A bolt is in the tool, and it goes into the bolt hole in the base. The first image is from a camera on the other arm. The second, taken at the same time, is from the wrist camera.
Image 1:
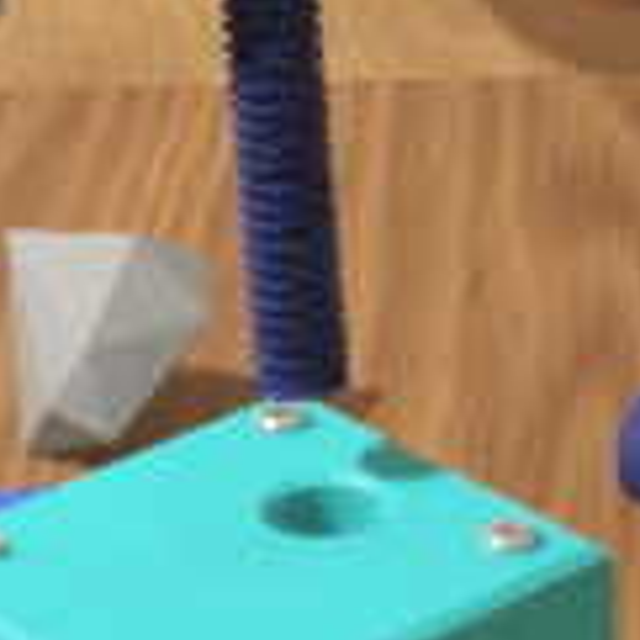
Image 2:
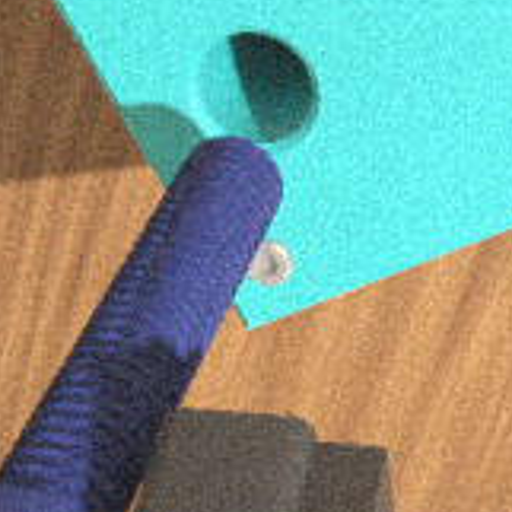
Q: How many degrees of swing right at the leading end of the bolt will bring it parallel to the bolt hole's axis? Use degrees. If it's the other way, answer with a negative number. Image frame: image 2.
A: -1
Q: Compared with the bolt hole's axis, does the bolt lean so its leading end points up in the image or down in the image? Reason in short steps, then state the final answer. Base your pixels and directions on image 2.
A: Leading end at (234, 178)
30 mm back along its center line: (117, 393)
If it were straight, that would be at (119, 354)
The difference has a component of 40.4 px down in the image
At about 14.04 px/mm, that's 40.4 / 14.04 = 2.9 mm
Its back end leans asin(2.9 / 30) = 6° that way, so its leading end points up in the image
=> Up
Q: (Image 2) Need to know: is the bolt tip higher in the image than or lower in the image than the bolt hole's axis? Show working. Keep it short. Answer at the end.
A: Leading end at (234, 178), bolt hole at (252, 91)
Gap along the axis ≈ 8.7 mm
Pushed straight in, it lands at (261, 138)
Its miss has a component of 47.7 px down in the image
Scale that way ≈ 11.83 px/mm
Offset = 47.7 / 11.83 = 4.0 mm
=> Lower
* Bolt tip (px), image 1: (302, 386)
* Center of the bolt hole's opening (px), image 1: (326, 504)
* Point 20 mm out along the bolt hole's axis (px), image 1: (308, 277)
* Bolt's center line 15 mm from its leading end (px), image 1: (287, 207)
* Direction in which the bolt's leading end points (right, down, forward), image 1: [0.09, 0.94, 0.33]
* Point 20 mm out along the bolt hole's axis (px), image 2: (186, 184)
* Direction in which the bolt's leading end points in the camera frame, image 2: [0.06, -0.56, 0.83]
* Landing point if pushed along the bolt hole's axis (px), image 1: (310, 483)
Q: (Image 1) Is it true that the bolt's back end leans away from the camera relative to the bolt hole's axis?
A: Yes
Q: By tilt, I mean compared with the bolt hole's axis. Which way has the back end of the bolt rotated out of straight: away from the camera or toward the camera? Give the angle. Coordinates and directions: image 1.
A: Away from the camera, 6°
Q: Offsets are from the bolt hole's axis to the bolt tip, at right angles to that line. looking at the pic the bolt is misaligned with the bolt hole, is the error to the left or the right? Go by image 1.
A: to the left
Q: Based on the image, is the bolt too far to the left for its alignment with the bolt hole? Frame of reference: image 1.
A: Yes
